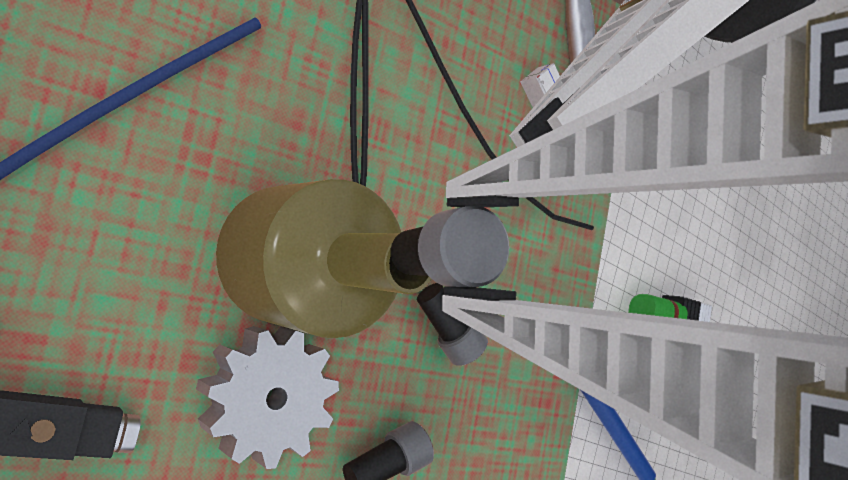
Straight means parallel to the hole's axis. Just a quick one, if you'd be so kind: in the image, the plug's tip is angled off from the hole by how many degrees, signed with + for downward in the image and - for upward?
+4°

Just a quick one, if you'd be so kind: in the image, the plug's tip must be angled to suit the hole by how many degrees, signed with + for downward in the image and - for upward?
-4°

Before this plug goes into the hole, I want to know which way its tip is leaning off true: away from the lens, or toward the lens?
Away from the lens

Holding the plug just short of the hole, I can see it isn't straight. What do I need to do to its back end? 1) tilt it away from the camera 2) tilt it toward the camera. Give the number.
1

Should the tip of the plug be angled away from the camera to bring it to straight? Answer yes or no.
no

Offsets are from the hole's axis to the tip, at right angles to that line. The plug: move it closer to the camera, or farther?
Farther

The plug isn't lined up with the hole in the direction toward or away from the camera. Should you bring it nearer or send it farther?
Farther

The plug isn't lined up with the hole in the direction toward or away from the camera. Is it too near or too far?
Too near

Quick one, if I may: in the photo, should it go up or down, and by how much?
Down, 3.4 mm
